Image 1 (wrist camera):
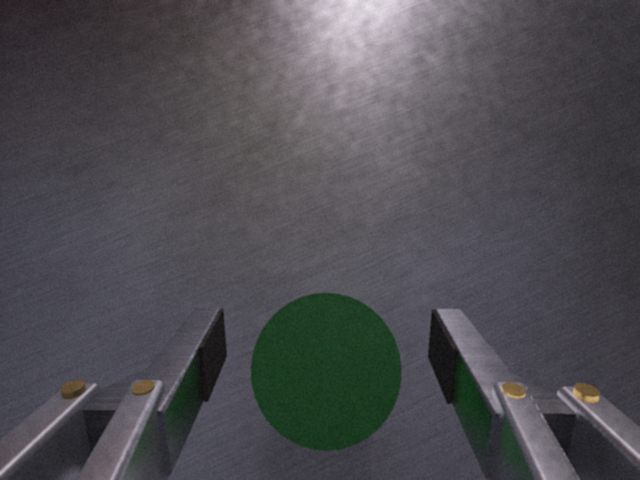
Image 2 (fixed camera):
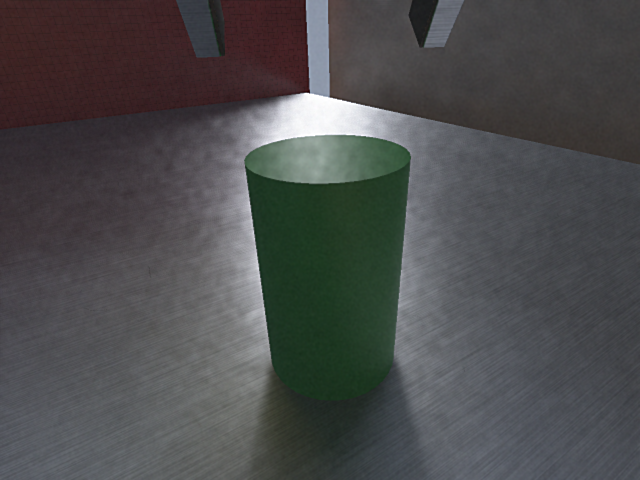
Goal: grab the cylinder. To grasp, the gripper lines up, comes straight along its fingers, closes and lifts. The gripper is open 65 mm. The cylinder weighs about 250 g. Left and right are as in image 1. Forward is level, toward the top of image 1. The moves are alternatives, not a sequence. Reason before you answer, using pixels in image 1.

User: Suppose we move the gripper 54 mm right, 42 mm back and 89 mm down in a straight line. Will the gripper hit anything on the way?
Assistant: Path of the gripper's tip: (327, 332) to (437, 437)
Height above the table: 136 mm to 47 mm
After 43 mm, a finger hits the cylinder at (292, 402).
Answer: Yes

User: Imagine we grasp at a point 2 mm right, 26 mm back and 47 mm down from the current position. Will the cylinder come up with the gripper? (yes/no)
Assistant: Open fingertips: (251, 407) and (411, 408)
Their height above the table: 90 mm
Way in: clear.
The fingers overlap it by 15 mm from their tips.
Width at the pads: 56 mm
Once gripped, the pads press on it about 15° from head-on.
Weight: about 250 g
Center of mass: (326, 368)
The pads can hold that.
Answer: yes

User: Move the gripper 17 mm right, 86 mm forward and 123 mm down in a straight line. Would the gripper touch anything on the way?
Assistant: Path of the gripper's tip: (327, 332) to (351, 218)
Height above the table: 136 mm to 13 mm
After 118 mm, a finger hits the cylinder at (279, 309).
Answer: Yes
